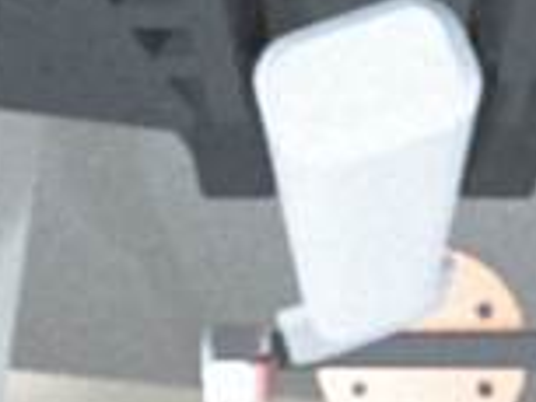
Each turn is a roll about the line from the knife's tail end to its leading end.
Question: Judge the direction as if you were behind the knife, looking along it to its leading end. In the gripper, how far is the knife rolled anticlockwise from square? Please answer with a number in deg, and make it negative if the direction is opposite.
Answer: 20
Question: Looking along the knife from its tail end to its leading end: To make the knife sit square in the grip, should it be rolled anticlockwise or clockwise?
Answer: Clockwise
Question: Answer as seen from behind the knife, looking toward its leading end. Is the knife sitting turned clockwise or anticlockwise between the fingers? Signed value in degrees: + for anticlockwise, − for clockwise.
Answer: 20
